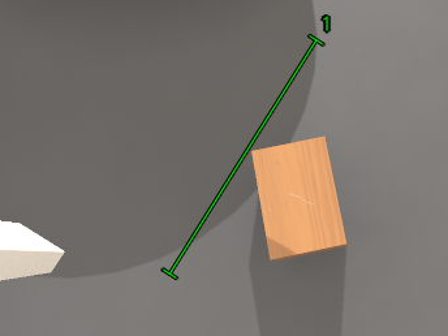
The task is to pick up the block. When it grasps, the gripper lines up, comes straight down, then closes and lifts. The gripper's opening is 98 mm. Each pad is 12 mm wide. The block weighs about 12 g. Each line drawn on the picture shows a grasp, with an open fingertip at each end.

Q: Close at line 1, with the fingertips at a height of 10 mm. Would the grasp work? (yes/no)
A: no
